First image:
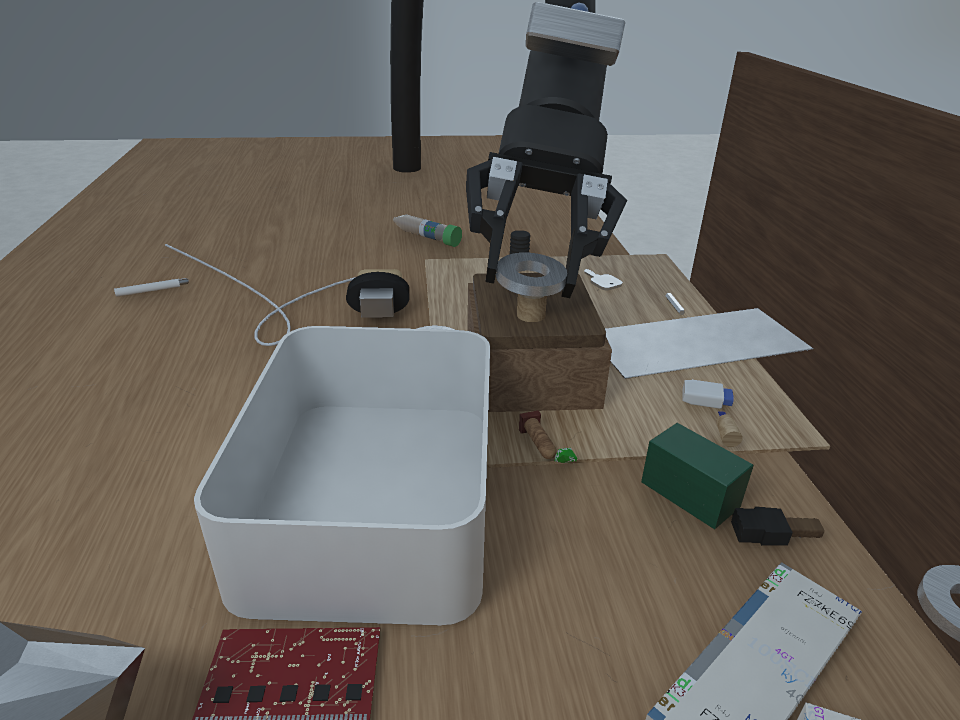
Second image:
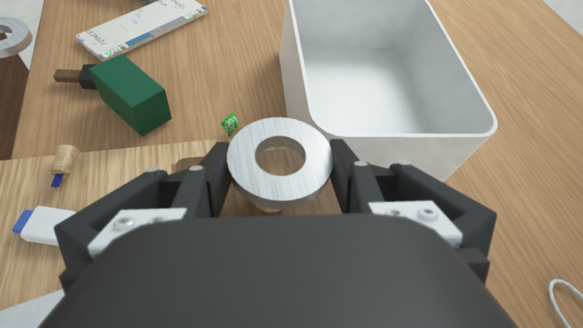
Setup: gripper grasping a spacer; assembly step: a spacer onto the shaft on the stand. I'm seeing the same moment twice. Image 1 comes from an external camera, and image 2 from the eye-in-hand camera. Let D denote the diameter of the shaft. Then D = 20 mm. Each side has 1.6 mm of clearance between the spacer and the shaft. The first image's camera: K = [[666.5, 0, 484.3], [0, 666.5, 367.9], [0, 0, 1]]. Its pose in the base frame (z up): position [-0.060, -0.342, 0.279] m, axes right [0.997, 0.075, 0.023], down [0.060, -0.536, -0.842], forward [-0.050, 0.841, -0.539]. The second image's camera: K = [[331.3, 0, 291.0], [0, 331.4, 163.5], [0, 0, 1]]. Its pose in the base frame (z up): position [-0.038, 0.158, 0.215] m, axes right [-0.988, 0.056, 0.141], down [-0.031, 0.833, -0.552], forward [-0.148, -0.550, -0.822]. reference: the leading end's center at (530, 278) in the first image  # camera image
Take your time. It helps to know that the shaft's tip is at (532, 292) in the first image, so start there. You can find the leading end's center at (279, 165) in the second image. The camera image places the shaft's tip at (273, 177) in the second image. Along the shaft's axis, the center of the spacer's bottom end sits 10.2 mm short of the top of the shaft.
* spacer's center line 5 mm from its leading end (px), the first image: (531, 272)
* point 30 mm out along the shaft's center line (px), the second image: (280, 140)
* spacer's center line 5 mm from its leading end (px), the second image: (280, 158)
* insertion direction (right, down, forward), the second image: [-0.14, 0.55, 0.82]
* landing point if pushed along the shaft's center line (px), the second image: (277, 176)
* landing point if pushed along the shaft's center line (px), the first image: (529, 292)

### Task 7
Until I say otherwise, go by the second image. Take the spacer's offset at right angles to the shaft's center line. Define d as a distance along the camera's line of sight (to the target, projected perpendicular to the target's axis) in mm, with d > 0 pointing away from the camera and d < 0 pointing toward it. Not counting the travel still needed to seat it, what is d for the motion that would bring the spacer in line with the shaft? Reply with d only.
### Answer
-1

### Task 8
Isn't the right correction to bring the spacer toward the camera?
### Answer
Yes

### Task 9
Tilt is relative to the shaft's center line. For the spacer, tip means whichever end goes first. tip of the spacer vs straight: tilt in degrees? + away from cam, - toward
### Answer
-3°

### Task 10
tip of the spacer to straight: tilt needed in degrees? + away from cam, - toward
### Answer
+3°

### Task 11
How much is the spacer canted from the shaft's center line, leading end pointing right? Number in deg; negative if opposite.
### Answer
5

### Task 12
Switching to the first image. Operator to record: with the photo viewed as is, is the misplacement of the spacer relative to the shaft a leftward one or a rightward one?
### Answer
Leftward

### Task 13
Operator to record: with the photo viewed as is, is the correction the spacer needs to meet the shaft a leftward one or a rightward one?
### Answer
Rightward
